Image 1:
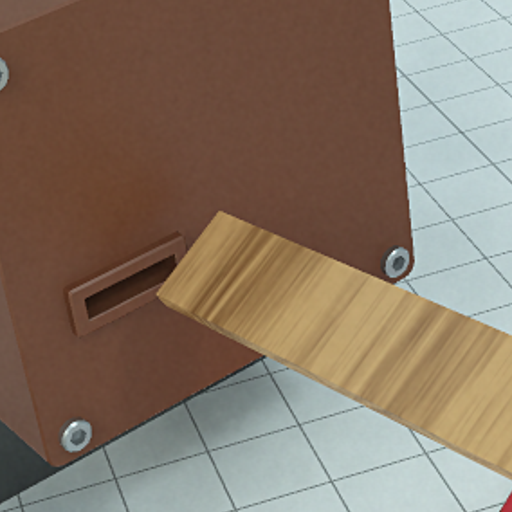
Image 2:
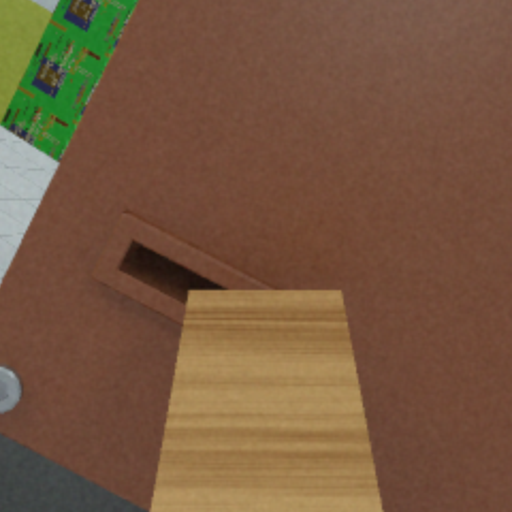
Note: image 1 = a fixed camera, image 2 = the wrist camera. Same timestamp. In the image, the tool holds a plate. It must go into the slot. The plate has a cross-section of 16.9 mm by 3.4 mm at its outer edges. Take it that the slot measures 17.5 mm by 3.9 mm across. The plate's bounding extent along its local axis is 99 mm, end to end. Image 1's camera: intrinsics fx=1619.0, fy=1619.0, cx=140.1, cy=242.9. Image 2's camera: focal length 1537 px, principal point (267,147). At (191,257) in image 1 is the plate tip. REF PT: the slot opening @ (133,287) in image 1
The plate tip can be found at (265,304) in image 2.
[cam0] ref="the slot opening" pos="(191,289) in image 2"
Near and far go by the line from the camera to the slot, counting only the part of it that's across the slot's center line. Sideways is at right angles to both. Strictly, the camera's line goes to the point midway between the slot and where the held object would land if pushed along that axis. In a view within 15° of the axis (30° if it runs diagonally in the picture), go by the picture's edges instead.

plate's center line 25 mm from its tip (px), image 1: (303,309)
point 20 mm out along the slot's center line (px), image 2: (162,331)

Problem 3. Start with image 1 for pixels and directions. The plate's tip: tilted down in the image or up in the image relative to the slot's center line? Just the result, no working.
down
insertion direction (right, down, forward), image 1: [-0.55, -0.35, 0.76]

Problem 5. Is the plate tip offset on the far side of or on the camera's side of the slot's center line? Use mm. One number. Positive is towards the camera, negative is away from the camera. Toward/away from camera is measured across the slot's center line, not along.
-1.9

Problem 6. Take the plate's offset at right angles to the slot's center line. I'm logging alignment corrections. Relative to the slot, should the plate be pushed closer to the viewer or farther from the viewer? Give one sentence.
It should be pushed closer to the viewer.
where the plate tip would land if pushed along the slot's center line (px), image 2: (270,292)

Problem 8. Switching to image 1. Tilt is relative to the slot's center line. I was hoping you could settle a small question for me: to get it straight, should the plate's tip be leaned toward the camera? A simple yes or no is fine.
No
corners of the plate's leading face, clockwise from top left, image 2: (189,289), (341,289), (340,318), (189,318)
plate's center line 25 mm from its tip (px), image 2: (265,376)
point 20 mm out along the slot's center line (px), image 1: (205,335)
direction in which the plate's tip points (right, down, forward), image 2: [0.00, -0.18, 0.98]
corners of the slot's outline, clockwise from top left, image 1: (85,299), (175,254), (179,274), (89,320)

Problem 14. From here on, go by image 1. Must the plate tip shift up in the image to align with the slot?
no

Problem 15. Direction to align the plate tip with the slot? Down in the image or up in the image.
down

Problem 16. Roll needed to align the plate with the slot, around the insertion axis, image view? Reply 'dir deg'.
cw 27
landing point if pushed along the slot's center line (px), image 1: (171,244)

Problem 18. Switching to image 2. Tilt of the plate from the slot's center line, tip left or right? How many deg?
6 degrees left

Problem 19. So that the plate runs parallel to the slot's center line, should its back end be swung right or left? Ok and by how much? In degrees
6 degrees left
